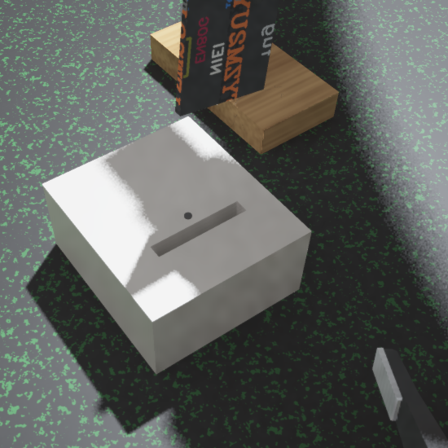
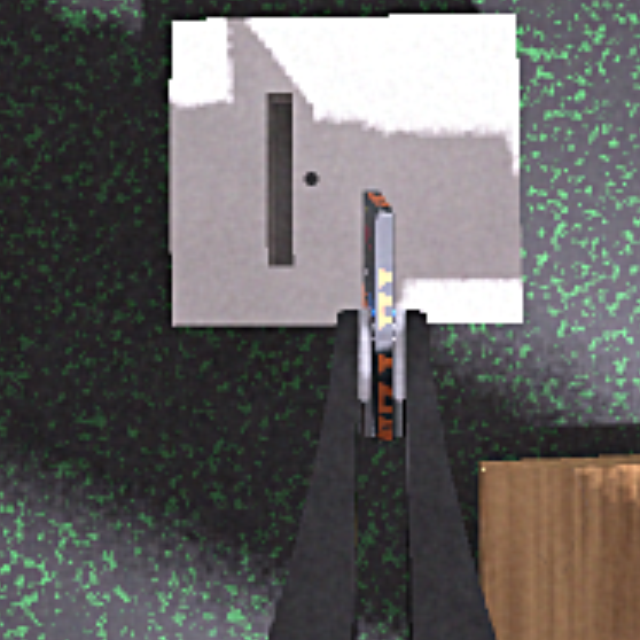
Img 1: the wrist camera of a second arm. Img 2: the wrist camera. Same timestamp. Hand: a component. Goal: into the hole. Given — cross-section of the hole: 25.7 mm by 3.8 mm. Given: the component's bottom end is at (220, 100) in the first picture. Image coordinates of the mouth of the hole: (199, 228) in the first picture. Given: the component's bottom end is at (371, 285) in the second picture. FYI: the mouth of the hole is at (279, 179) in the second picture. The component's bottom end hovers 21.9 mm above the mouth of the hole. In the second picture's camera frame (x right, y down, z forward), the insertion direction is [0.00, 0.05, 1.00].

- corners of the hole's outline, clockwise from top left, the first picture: (150, 246), (237, 201), (246, 210), (158, 256)
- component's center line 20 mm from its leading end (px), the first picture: (231, 16)
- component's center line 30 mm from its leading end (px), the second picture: (382, 325)
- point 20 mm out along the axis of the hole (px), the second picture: (267, 168)
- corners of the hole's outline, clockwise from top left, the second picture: (266, 92), (292, 92), (293, 267), (267, 267)
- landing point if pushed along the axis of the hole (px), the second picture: (372, 282)
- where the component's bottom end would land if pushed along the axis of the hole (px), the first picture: (217, 170)

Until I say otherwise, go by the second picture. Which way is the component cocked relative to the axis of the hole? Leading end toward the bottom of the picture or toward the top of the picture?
up

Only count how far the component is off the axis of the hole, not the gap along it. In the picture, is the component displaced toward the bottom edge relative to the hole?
Yes

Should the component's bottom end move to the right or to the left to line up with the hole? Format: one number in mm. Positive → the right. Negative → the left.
-13.6

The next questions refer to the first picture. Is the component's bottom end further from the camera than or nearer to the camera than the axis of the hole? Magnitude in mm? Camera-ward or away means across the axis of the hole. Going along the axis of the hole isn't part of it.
further, 19.9 mm

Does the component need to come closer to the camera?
Yes.
